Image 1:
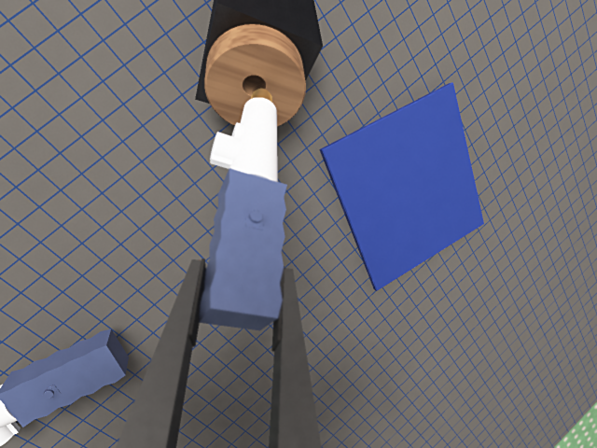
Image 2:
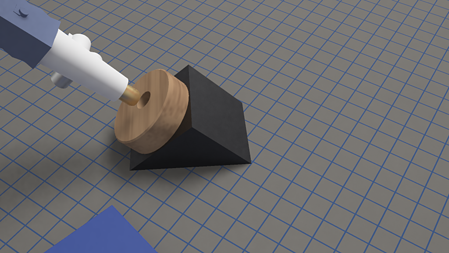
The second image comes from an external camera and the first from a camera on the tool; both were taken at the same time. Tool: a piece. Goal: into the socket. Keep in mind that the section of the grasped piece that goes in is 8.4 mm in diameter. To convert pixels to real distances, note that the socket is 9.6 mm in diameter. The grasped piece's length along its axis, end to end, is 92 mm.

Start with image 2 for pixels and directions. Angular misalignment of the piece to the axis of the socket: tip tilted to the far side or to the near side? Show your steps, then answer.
Tip at (136, 99)
50 mm back along its center line: (43, 42)
If it were straight, that would be at (46, 42)
The difference has a component of 3.5 px to the far side
At about 0.64 px/mm, that's 3.5 / 0.64 = 5.5 mm
Its tail end leans asin(5.5 / 50) = 6° that way, so its tip points to the near side
Final answer: near side

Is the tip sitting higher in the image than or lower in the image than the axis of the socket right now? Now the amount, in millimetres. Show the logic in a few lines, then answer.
Tip at (136, 99), socket at (143, 99)
Gap along the axis ≈ 4.6 mm
Pushed straight in, it lands at (143, 104)
Its miss has a component of 3.9 px toward the bottom of the picture
Scale that way ≈ 2.03 px/mm
Offset = 3.9 / 2.03 = 1.9 mm
Final answer: lower, 1.9 mm

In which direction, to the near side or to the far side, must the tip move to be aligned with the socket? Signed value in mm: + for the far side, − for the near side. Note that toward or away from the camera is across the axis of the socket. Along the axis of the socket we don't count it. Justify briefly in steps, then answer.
Image 2: tip at (136, 99), socket at (143, 99)
Image 1: tip at (262, 95), socket at (254, 86)
Let g be the gap along the axis, d the offset away from image 2's camera, and s the offset downward in image 2
s ≈ 1.9 mm
In image 2 it looks 2.9 mm out along the axis: 0.89 g + 0.45 d = 2.9
In image 1 it looks 3.1 mm across the axis (right is positive): -0.95 d + 0.31 s = 3.1
Solving: g = 4.6 mm, d = -2.6 mm
Final answer: 2.6
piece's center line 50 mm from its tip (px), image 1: (251, 194)
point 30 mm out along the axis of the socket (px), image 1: (255, 136)
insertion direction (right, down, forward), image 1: [-0.08, -0.83, 0.55]
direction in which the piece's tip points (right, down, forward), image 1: [0.02, -0.86, 0.52]
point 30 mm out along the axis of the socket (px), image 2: (94, 68)
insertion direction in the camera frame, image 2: [0.67, 0.46, 0.59]
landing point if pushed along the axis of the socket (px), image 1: (261, 88)
